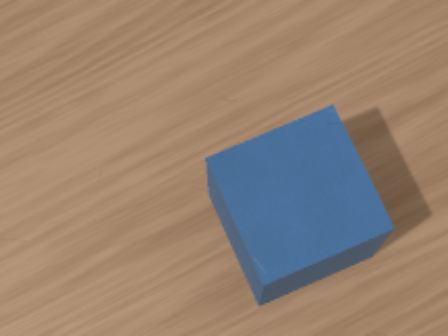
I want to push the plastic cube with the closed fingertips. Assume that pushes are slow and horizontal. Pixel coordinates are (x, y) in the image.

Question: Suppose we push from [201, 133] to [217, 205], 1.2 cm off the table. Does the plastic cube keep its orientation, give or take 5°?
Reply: No
